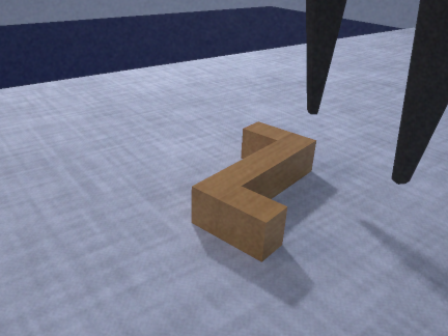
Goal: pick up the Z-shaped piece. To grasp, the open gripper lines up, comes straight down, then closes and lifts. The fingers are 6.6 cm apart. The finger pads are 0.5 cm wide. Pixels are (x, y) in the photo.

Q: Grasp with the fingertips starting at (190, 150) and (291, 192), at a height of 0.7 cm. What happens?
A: It's held firmly, and lifts cleanly.
